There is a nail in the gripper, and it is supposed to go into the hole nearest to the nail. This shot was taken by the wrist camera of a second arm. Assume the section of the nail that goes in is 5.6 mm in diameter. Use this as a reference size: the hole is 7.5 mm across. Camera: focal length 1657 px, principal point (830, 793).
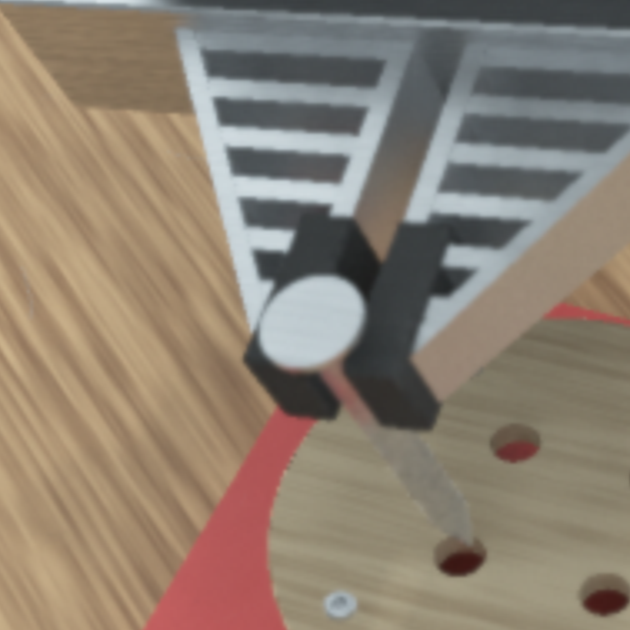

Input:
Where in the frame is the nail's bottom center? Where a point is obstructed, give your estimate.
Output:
(471, 543)
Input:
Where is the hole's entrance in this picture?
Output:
(459, 555)
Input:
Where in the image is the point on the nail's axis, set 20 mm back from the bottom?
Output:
(415, 465)
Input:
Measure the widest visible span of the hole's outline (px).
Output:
54
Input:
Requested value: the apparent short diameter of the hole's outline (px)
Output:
42
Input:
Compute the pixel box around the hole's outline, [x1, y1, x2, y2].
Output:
[432, 534, 486, 576]
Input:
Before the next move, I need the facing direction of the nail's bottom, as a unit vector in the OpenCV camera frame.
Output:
[0.16, 0.37, 0.92]
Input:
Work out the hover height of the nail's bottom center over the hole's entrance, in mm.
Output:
3.7
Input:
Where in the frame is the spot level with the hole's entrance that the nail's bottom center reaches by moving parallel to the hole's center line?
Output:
(474, 559)
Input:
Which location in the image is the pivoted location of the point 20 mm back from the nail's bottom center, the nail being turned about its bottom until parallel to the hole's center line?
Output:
(449, 448)
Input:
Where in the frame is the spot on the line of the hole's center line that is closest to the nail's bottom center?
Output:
(455, 539)
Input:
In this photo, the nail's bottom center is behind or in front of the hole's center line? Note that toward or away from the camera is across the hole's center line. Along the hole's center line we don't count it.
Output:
In front
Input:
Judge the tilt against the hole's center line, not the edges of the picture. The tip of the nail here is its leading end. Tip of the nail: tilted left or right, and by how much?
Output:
Right by 14°
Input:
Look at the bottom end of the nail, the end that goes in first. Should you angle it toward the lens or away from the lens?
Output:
toward
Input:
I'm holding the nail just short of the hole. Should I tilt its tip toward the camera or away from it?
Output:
Toward the camera.
